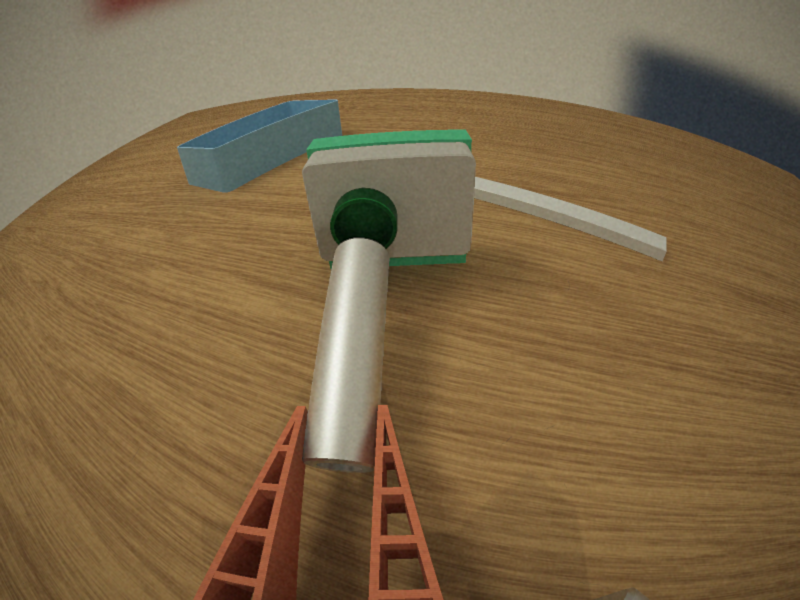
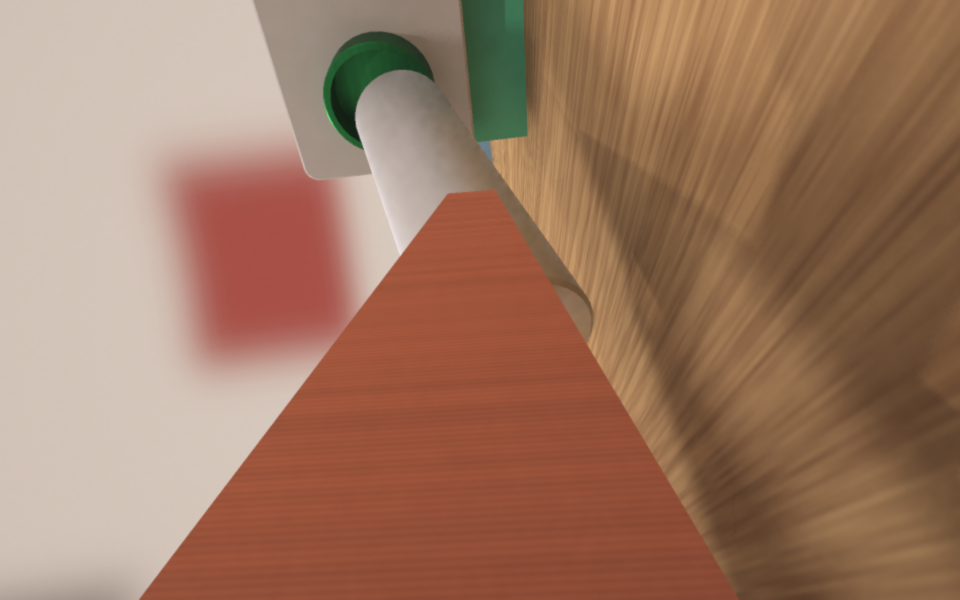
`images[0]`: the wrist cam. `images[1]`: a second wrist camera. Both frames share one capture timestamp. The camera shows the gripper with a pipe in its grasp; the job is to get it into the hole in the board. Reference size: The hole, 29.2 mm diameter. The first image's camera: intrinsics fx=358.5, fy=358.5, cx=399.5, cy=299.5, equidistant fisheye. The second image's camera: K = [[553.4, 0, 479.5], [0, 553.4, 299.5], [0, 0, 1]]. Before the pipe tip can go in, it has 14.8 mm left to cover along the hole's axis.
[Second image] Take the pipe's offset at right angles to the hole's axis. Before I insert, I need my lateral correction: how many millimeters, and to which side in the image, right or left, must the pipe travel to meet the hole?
7 mm, left
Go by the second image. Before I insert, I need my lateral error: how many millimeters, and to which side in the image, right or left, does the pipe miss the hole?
7 mm, right
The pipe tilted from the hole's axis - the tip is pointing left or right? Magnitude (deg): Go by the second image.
12.4° left
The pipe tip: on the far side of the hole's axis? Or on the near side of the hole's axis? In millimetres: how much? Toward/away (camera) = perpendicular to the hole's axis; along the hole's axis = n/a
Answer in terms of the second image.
2 mm to the near side
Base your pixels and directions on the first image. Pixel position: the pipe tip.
[361, 257]
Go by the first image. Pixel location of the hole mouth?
[363, 228]
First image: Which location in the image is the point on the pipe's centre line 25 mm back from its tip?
[356, 301]
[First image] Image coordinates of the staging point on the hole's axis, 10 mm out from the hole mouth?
[361, 239]
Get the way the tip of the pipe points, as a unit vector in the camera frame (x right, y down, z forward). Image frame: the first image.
[0.03, -0.82, 0.58]
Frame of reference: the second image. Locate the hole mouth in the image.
[380, 101]
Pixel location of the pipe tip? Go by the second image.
[402, 117]
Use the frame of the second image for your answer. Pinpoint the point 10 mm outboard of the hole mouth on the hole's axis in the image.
[378, 113]
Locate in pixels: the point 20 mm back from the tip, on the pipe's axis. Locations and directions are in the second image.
[417, 147]
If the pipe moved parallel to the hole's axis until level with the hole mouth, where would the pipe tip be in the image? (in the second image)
[403, 99]
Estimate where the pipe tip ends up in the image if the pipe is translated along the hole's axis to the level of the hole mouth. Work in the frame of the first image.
[364, 240]
